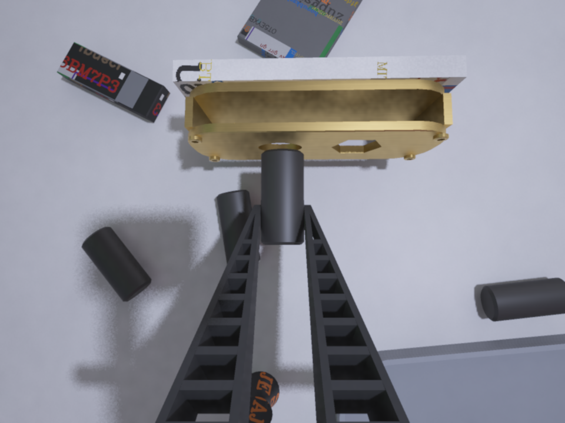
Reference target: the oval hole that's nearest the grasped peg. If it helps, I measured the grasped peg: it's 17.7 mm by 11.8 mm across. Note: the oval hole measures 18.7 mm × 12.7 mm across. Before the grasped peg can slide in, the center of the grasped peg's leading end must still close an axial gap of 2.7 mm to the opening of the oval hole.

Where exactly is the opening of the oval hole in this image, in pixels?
(280, 147)
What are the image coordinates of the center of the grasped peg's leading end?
(282, 151)
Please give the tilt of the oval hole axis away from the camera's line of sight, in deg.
73.2°
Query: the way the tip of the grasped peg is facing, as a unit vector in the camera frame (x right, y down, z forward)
[0.00, -1.00, 0.08]
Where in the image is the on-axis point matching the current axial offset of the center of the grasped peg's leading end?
(280, 154)
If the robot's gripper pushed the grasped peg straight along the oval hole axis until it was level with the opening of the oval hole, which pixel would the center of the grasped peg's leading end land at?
(282, 145)
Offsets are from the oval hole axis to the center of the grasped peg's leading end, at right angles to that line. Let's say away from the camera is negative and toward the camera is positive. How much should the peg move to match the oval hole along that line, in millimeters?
-3.2 mm
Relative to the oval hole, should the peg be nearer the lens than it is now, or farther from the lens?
Farther
